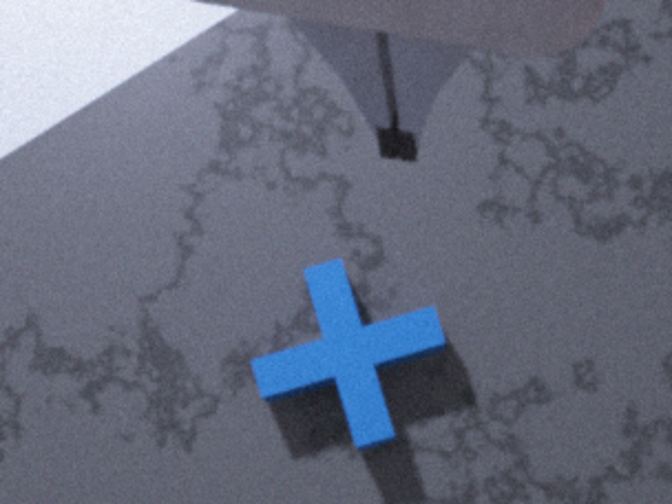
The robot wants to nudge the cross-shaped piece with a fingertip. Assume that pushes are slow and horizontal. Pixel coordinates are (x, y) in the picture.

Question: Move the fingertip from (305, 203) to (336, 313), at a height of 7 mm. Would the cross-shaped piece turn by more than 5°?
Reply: No
